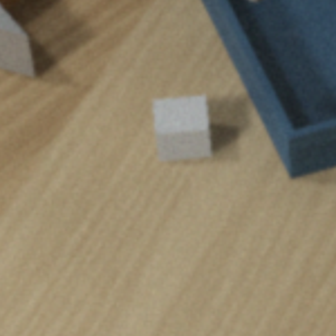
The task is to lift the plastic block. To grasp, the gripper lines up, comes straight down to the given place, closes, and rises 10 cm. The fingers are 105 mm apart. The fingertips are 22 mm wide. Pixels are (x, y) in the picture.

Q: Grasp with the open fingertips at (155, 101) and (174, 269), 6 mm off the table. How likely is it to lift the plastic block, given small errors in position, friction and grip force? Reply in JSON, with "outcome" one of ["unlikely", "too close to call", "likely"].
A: {"outcome": "too close to call"}
